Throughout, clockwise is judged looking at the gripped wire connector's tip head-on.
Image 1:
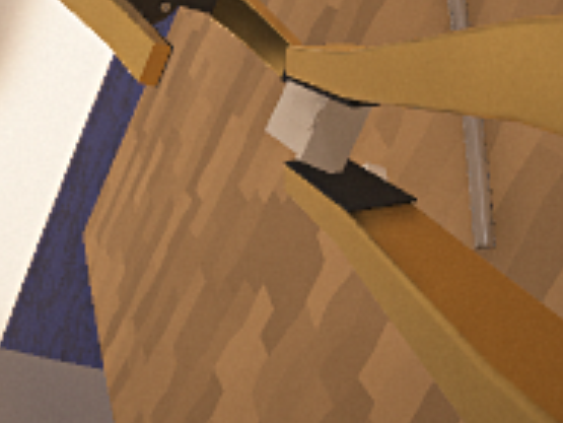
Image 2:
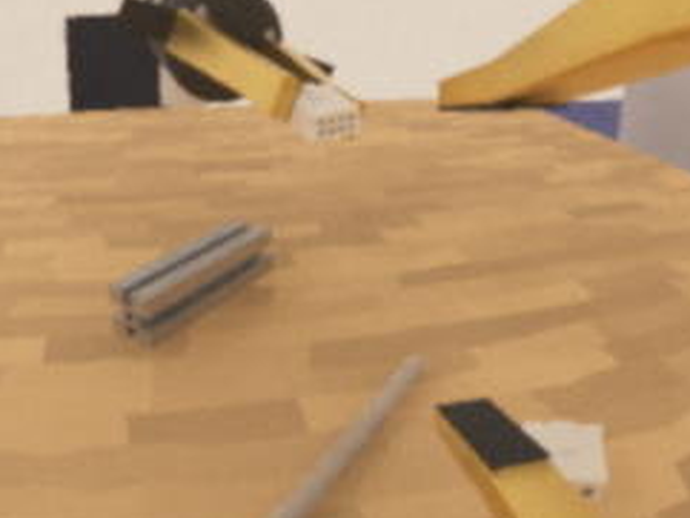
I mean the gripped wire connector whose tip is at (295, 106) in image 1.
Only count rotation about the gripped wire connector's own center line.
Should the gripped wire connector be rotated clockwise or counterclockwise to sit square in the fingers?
Clockwise
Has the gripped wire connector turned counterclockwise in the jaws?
Yes
